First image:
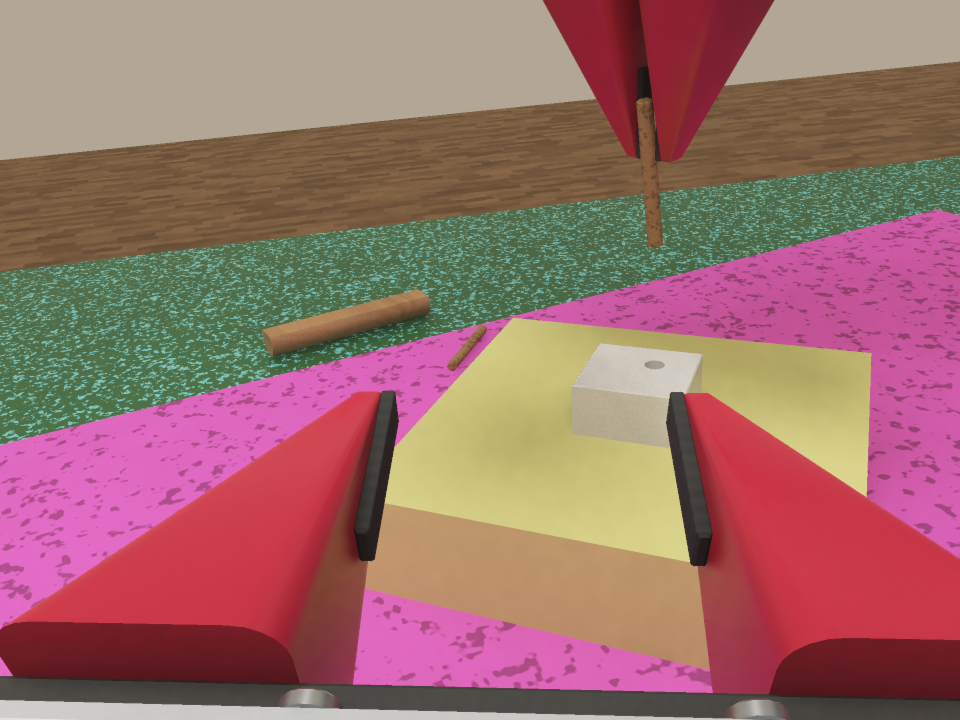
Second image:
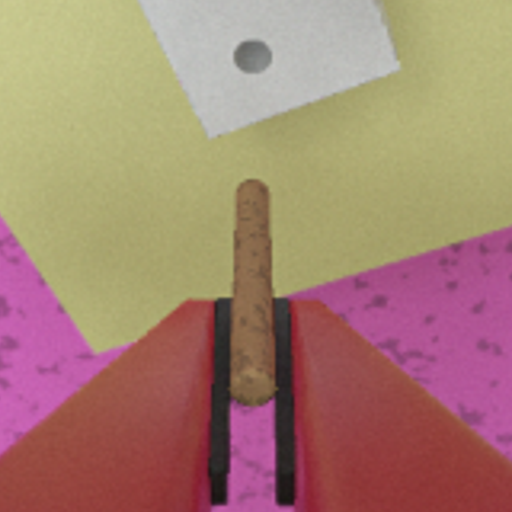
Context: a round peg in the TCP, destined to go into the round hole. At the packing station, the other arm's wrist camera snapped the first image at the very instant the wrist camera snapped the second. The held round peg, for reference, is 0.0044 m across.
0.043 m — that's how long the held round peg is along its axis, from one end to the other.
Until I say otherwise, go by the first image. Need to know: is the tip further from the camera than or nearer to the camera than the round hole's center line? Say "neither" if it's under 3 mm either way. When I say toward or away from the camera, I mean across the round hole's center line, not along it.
neither
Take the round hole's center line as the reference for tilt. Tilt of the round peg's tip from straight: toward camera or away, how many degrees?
Away, 7°
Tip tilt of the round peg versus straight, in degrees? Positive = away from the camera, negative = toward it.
+7°
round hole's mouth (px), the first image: (654, 364)
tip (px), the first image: (655, 245)
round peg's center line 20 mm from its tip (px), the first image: (650, 180)
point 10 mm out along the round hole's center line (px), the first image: (655, 335)
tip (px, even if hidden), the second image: (252, 192)
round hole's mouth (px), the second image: (252, 57)
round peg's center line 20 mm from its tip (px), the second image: (252, 270)
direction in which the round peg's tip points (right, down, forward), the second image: [0.05, -0.49, 0.87]
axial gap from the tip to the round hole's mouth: 38.9 mm
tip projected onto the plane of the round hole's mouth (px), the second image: (252, 52)
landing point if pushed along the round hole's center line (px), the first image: (653, 365)
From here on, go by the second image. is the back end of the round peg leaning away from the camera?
no
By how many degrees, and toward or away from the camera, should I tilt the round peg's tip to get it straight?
8 degrees, toward the camera.
